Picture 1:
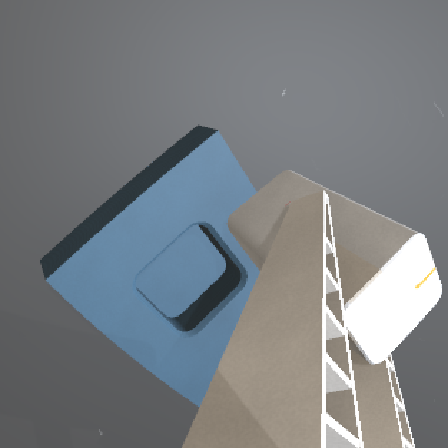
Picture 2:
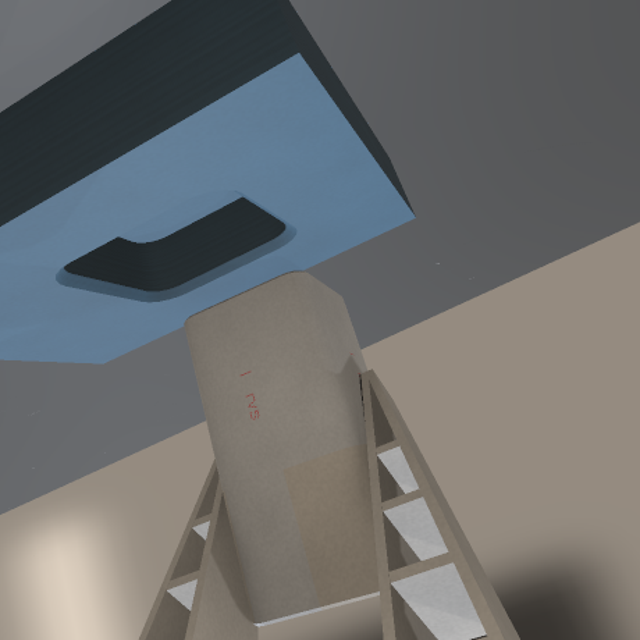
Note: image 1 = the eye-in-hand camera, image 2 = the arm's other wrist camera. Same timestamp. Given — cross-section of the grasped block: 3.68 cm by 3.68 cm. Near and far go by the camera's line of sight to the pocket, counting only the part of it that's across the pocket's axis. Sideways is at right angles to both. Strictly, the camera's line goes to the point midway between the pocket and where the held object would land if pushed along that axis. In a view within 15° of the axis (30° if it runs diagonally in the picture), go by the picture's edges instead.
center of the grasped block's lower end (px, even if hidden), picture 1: [275, 222]
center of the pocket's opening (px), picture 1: [193, 282]
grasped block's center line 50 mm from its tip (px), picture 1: [350, 273]
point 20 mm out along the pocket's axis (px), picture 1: [216, 303]
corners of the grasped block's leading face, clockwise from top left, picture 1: [223, 220], [288, 166], [320, 223], [263, 273]
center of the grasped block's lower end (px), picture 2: [266, 308]
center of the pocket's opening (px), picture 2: [186, 255]
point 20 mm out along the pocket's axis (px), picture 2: [213, 341]
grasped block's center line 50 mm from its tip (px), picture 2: [319, 490]
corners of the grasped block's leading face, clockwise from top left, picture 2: [179, 320], [297, 267], [343, 298], [242, 341]
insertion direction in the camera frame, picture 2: [-0.33, -0.90, 0.28]
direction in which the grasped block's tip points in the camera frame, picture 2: [-0.28, -0.89, 0.37]
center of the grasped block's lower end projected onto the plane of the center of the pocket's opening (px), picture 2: [259, 287]
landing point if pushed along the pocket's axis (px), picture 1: [267, 218]
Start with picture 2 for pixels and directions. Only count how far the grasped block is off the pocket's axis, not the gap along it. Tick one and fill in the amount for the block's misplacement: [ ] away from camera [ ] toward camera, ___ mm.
Away from camera, 41 mm
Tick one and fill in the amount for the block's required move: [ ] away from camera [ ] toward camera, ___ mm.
Toward camera, 41 mm
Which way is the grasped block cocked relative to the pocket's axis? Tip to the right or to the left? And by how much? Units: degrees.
right, 3°
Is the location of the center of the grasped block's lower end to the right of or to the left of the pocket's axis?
right
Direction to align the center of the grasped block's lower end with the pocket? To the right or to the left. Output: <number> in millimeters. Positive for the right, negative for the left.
-14
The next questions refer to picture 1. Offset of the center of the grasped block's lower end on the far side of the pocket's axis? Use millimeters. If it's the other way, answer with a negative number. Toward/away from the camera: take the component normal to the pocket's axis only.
13
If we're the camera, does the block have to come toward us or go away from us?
toward us
